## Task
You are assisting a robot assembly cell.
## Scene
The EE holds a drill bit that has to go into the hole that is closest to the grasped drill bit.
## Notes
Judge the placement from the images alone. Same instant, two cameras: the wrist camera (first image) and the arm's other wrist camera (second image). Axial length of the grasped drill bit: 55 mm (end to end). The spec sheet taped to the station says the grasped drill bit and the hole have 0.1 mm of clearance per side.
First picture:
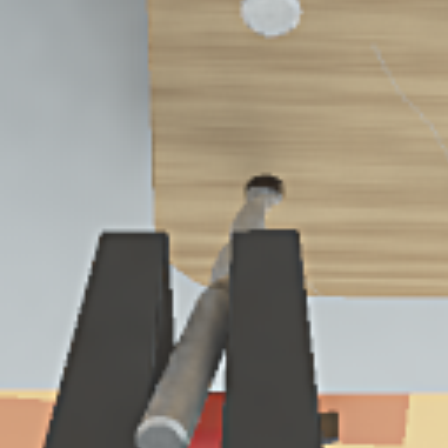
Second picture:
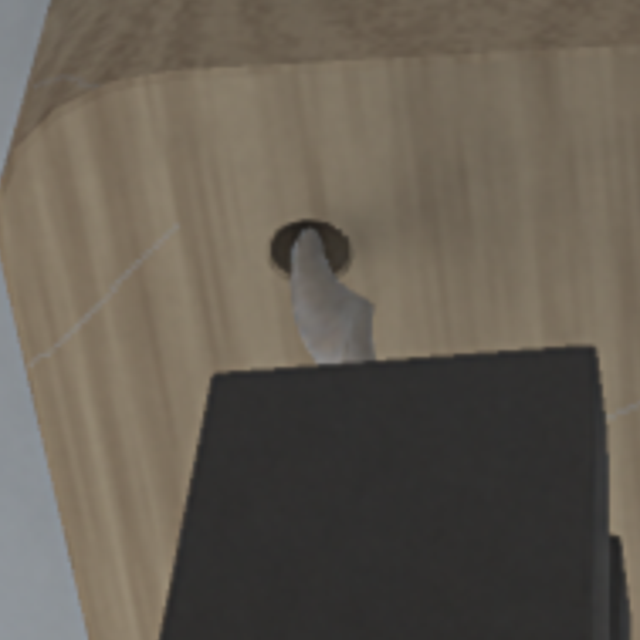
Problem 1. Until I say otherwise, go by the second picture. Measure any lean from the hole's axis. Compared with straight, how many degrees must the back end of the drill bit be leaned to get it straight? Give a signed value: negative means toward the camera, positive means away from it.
+13°

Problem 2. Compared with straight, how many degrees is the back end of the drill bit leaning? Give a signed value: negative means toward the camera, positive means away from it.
-13°

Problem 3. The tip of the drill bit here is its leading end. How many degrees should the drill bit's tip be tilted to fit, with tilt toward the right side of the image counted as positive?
18°

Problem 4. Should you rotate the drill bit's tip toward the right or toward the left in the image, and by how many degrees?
Toward the right, 18°
